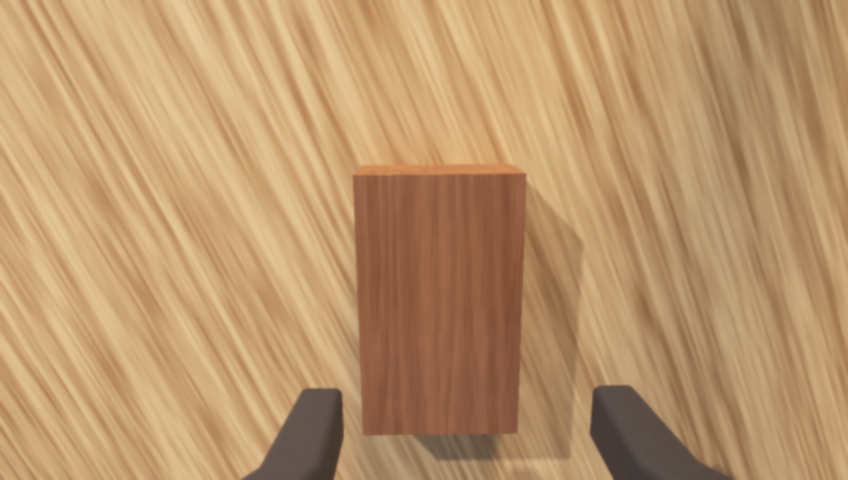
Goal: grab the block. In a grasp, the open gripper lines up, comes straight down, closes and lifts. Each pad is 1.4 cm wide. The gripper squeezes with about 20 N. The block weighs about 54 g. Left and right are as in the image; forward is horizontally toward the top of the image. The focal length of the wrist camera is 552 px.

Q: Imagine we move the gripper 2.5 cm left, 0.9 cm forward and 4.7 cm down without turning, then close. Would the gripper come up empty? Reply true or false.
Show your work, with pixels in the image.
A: Open fingertips: (280, 301) and (463, 300)
Their height above the table: 1.4 cm
Way in: a finger hits the block at (492, 335).
Answer: true

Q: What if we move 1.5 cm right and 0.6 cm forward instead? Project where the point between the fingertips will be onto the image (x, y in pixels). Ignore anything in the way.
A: (535, 390)

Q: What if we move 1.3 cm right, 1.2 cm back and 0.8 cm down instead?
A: (516, 438)
